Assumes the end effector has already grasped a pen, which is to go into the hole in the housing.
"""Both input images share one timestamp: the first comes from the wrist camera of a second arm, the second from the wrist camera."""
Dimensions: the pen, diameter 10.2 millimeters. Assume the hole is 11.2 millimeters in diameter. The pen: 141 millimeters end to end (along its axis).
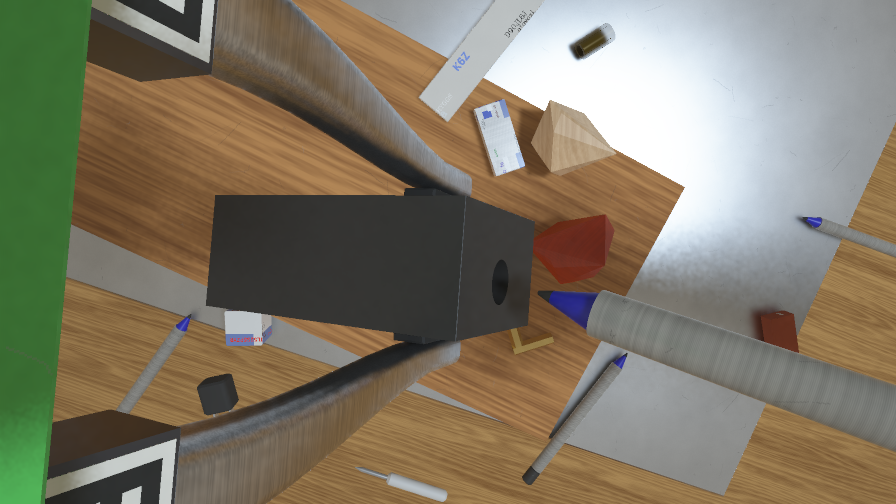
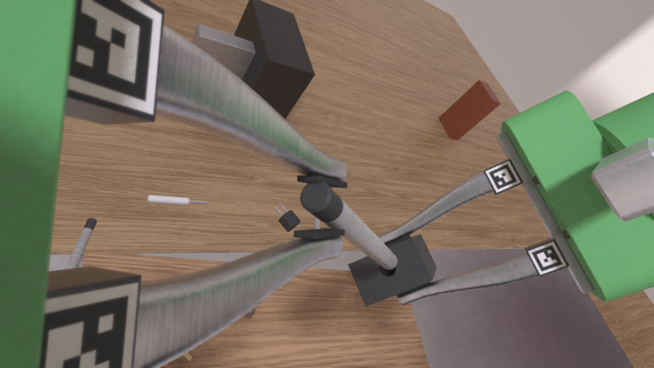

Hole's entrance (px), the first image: (500, 282)
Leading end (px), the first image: (538, 292)
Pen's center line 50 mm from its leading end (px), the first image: (797, 383)
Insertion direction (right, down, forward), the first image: [-0.89, -0.05, 0.45]
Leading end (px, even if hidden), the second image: (392, 264)
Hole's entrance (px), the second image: (387, 268)
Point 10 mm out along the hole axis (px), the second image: (385, 269)
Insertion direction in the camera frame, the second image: [0.31, 0.10, 0.94]
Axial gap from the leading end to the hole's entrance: 11.5 mm
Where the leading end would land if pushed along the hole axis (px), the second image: (395, 262)
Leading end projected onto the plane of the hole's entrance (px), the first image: (490, 288)
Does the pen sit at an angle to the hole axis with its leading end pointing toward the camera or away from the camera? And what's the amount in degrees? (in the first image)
Away, 4.5 deg
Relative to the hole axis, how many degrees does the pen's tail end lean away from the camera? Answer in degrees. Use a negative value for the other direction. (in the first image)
-4.5
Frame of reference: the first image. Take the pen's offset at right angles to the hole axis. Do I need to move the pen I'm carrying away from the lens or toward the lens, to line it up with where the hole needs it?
I need to move it away from the lens.
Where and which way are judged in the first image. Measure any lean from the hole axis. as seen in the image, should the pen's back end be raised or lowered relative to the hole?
it should be raised.
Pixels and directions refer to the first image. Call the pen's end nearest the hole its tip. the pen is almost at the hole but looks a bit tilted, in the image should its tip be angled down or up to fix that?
its tip should be angled down.
